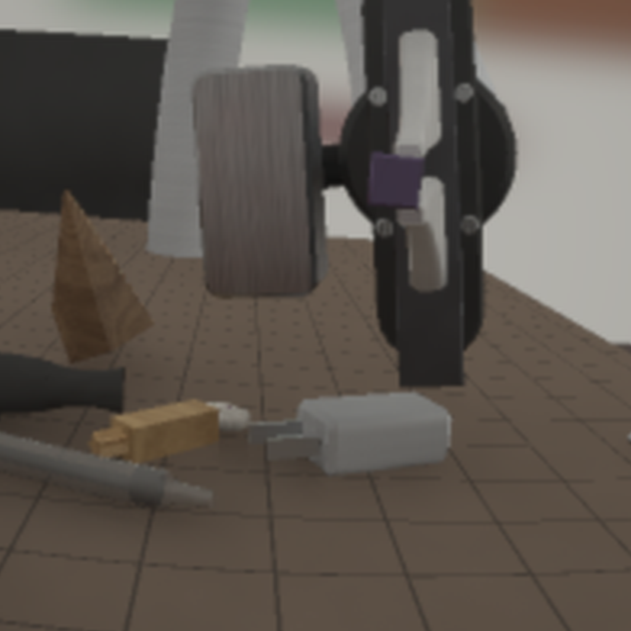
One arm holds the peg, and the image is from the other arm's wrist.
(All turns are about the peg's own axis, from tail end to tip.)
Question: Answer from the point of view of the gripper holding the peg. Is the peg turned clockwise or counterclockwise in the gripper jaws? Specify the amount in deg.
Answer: Counterclockwise, 9°
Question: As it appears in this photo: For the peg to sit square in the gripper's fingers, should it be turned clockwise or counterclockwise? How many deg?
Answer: Counterclockwise, 9°
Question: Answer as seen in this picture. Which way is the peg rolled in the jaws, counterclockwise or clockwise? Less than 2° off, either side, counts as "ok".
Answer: Clockwise
